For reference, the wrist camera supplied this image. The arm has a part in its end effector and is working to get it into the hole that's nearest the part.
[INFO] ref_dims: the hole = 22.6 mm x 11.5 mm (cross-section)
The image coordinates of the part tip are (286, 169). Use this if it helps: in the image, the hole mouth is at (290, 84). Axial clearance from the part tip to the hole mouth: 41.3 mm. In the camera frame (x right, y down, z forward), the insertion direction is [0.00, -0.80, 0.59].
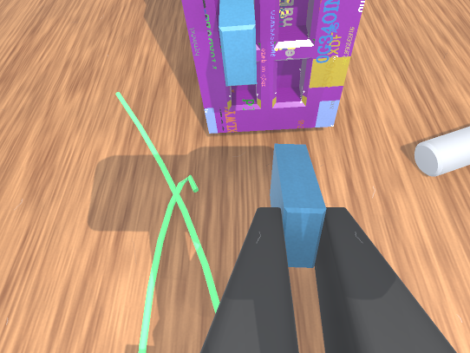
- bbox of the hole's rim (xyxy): [276, 61, 307, 105]
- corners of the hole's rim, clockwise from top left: (277, 63), (307, 61), (302, 103), (276, 105)
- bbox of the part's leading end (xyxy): [272, 144, 302, 192]
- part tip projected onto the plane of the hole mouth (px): (276, 89)
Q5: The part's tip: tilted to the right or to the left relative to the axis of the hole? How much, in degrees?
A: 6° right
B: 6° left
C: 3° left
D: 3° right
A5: C
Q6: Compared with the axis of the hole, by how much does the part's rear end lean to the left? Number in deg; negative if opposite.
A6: -3
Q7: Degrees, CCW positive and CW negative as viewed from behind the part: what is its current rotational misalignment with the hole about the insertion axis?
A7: -5°
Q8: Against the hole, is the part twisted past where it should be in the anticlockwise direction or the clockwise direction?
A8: clockwise
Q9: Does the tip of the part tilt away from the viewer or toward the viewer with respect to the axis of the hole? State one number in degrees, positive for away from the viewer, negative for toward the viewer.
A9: 22
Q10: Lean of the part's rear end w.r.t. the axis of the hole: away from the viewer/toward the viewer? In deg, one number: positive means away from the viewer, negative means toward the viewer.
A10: -22
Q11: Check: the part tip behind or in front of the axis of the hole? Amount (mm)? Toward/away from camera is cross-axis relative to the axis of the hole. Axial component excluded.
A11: 1.2 mm behind
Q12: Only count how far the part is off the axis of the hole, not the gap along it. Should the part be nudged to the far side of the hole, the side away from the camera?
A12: No
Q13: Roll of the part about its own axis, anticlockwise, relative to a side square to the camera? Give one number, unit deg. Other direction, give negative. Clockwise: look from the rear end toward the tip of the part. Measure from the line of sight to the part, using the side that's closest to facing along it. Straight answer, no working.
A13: -14
